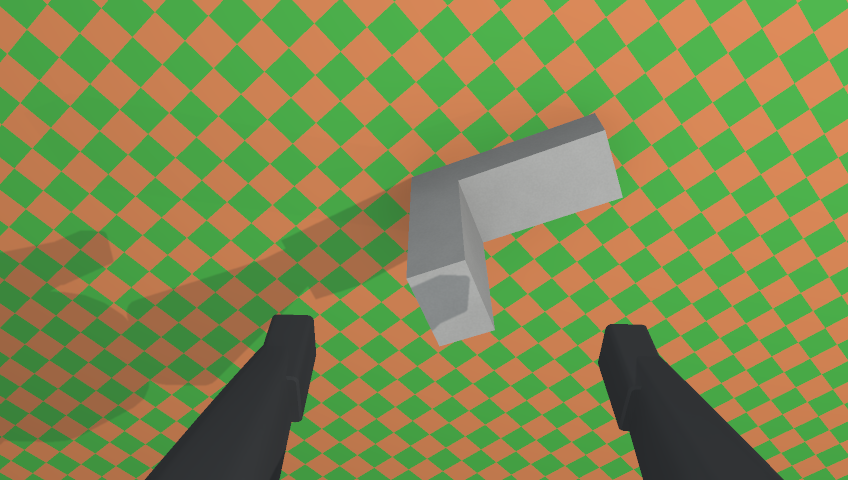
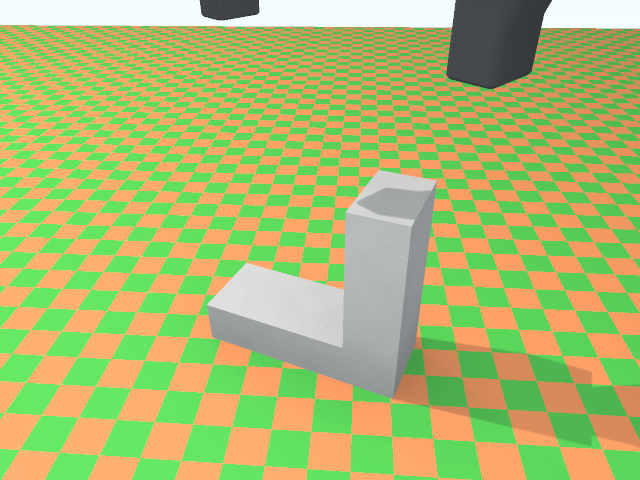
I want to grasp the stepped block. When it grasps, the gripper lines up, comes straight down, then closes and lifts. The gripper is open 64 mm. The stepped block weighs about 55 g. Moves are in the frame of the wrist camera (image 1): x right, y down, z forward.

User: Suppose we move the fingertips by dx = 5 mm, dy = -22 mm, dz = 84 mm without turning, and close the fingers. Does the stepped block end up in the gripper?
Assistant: Yes

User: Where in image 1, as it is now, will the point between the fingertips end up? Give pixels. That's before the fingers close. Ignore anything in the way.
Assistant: [460, 241]

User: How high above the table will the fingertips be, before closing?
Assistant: 33 mm

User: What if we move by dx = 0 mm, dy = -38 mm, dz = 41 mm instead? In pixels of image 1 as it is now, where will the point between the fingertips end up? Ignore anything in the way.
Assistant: [450, 186]

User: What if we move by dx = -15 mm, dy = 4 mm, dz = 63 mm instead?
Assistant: [400, 323]

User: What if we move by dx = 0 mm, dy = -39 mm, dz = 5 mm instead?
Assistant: [457, 168]

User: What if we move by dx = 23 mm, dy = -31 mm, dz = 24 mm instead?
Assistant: [542, 207]
